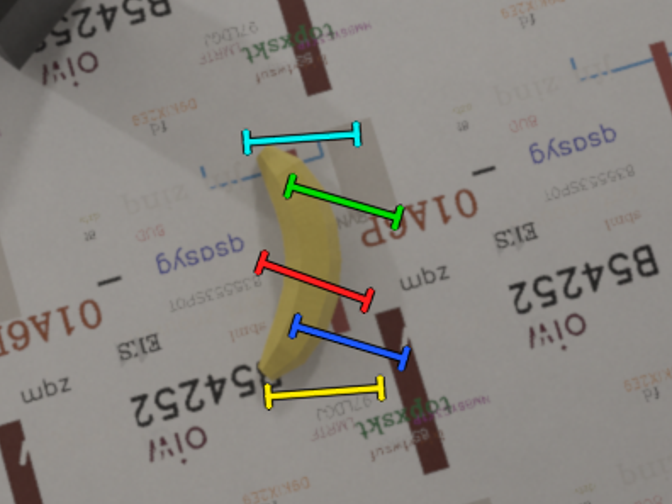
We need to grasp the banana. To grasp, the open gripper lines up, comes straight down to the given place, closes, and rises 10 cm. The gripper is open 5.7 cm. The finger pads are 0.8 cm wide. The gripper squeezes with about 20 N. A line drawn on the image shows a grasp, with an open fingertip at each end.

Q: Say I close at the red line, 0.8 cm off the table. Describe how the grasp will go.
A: It's held firmly, and lifts cleanly.
